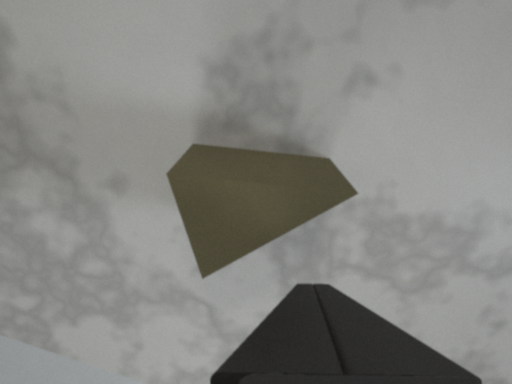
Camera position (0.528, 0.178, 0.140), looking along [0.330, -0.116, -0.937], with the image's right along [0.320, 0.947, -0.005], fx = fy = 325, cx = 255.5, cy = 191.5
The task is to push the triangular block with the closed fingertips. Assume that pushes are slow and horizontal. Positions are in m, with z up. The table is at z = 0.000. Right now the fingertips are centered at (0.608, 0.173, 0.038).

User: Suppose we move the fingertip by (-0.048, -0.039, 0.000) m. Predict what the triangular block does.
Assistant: It slides, and turns clockwise by about 50° (seen from above).

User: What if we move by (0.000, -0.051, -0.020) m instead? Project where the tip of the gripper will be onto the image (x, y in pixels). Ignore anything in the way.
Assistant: (195, 290)

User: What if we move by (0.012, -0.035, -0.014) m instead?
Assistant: (237, 310)

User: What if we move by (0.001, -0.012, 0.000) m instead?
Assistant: (282, 297)
